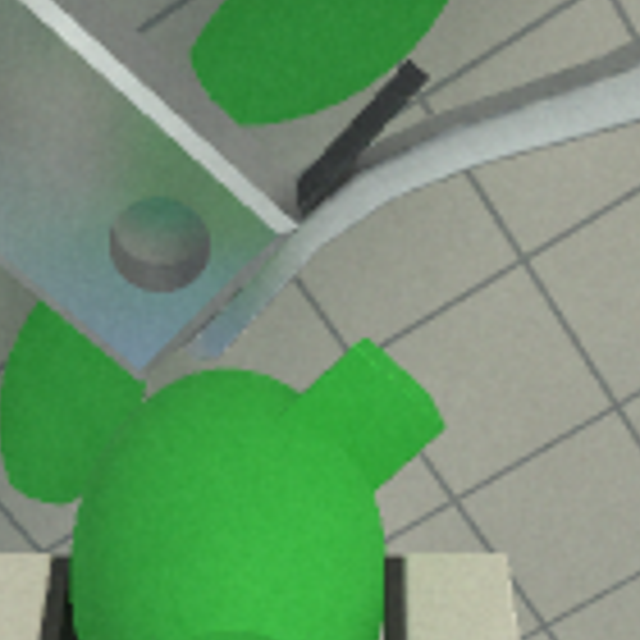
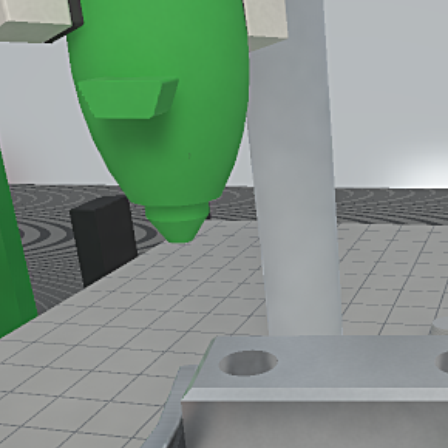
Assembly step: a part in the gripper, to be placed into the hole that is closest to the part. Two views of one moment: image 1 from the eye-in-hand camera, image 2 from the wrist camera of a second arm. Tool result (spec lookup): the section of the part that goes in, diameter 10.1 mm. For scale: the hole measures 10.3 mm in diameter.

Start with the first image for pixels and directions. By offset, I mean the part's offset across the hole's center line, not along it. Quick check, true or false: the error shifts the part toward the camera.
False
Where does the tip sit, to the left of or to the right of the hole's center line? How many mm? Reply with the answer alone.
7.1 mm right
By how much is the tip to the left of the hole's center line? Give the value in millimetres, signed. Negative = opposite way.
-7.1
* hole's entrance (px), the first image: (159, 245)
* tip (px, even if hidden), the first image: (228, 406)
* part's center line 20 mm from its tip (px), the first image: (228, 510)
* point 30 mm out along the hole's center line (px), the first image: (151, 374)
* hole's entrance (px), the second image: (248, 362)
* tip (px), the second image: (180, 239)
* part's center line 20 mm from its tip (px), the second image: (167, 114)
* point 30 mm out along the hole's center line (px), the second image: (236, 193)
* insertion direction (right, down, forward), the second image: [0.01, 0.93, 0.37]
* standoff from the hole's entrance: 22.2 mm
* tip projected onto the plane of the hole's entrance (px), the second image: (193, 361)
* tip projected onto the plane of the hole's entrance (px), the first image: (227, 310)
